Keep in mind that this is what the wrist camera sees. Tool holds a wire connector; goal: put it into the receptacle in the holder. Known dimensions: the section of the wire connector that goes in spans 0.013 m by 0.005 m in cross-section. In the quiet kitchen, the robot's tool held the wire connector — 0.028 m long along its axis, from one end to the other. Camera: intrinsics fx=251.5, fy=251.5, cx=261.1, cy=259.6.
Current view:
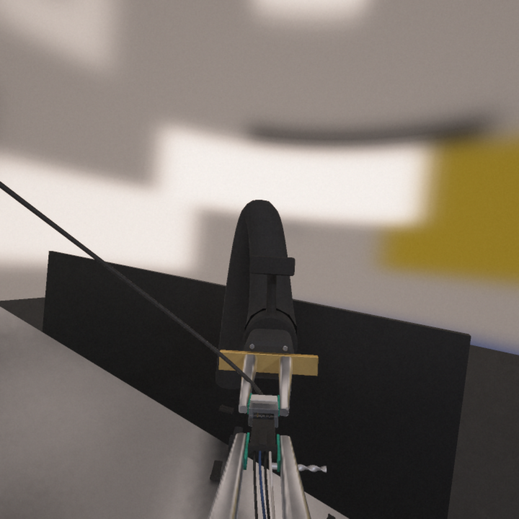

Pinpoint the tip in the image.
(263, 423)
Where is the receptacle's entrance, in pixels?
(263, 417)
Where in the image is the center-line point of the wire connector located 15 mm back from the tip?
(263, 437)
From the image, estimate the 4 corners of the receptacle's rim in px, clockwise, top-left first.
(252, 412), (274, 413), (274, 423), (252, 422)
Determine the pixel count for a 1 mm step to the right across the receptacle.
1.6
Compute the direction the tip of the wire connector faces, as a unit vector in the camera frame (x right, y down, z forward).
[0.03, 0.14, 0.99]
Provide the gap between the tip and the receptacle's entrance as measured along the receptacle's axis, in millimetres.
7.1 mm
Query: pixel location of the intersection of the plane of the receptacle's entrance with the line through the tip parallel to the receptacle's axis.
(263, 418)
